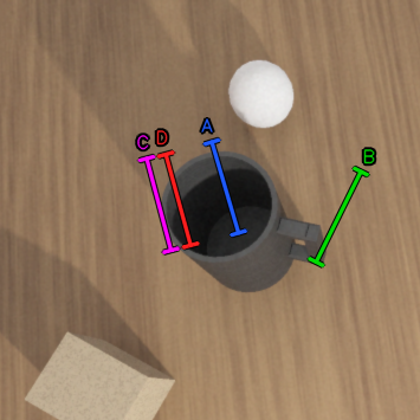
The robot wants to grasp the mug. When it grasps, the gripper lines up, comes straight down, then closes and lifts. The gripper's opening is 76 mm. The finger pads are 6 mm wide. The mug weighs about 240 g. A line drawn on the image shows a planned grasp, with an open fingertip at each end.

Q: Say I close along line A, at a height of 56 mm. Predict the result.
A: It's held firmly, and lifts cleanly.
